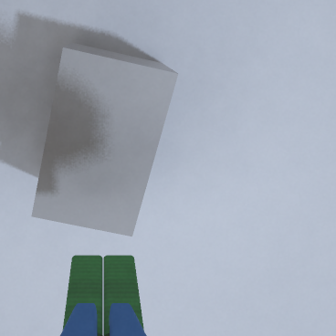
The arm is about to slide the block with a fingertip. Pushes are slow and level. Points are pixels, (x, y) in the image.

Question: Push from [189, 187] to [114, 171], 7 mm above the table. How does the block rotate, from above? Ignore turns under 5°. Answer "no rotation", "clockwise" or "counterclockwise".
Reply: clockwise
